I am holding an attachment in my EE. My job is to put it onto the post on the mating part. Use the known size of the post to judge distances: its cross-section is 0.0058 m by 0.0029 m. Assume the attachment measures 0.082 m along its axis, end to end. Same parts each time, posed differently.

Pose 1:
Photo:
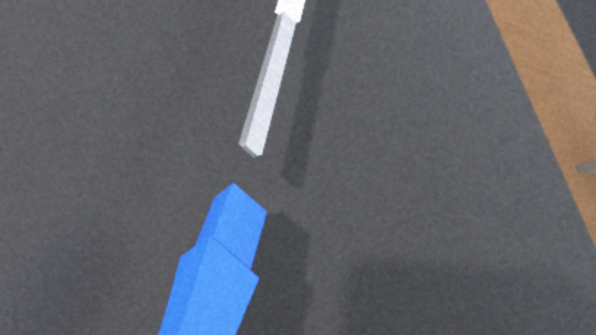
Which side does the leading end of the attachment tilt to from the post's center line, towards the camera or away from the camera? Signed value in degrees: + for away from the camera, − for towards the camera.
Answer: 13

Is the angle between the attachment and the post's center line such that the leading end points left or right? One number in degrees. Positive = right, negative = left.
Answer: 3

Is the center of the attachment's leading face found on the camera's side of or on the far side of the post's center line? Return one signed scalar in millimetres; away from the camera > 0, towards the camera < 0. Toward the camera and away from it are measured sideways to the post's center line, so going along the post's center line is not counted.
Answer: 3

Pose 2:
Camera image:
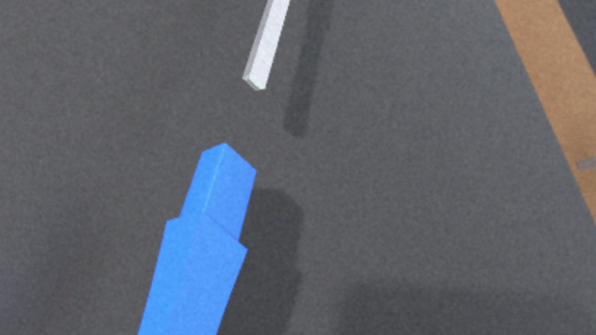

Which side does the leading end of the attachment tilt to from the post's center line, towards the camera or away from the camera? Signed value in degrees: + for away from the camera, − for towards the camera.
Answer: 0

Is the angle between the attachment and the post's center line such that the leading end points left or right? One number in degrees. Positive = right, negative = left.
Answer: 0

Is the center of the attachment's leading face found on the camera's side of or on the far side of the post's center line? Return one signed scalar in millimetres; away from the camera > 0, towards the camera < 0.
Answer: 0
